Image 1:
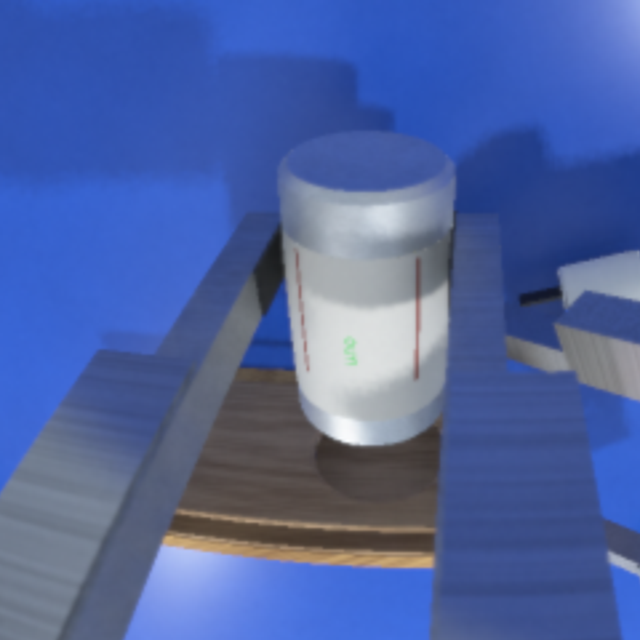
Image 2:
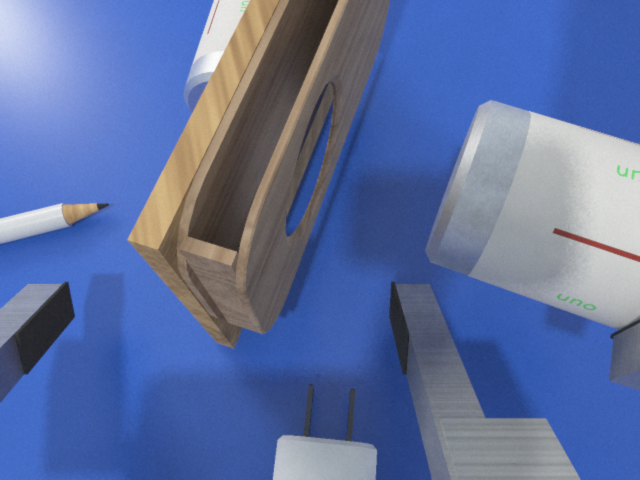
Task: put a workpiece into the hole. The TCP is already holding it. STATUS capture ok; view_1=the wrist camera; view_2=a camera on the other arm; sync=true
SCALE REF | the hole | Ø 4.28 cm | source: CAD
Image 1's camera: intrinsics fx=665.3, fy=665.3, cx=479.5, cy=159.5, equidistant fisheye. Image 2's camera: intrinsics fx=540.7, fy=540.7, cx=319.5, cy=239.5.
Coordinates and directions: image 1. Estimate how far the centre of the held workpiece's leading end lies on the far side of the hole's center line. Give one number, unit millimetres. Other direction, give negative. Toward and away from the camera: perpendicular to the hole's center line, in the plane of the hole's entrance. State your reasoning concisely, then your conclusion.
Image 1: leading end at (372, 398), hole at (380, 448)
Image 2: leading end at (451, 180), hole at (315, 163)
Let g be the gap along the axis, d the offset away from image 1's camera, and s the offset to the right in image 1
s ≈ -0.3 mm
In image 1 it looks 14.1 mm out along the axis: 0.69 g + 0.73 d = 14.1
In image 2 it looks 31.8 mm out along the axis: 0.98 g + 0.17 d - 0.06 s = 31.8
Solving: g = 34.8 mm, d = -13.6 mm
Answer: -13.6

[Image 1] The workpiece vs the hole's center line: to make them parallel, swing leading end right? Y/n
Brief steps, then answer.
Leading end at (372, 398)
50 mm back along its center line: (367, 240)
If it were straight, that would be at (355, 240)
The difference has a component of 12.3 px right
At about 4.24 px/mm, that's 12.3 / 4.24 = 2.9 mm
Its tail end leans asin(2.9 / 50) = 3° that way, so its leading end points left
Answer: yes
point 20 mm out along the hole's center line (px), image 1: (374, 404)
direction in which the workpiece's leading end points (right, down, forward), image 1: [-0.06, 0.92, 0.38]
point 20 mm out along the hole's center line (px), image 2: (387, 183)
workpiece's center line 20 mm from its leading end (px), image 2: (535, 208)
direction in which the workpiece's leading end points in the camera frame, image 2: [-0.93, -0.34, 0.16]
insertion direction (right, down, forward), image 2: [-0.95, -0.29, 0.14]
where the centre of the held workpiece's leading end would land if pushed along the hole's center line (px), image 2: (311, 142)
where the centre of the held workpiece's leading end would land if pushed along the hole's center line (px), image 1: (383, 479)

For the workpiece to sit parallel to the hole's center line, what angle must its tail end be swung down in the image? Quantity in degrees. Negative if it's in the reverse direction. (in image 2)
-3

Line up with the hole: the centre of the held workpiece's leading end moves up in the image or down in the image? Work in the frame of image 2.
down

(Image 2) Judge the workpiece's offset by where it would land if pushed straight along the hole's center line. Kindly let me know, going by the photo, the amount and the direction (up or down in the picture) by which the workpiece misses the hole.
Up, 4.8 mm
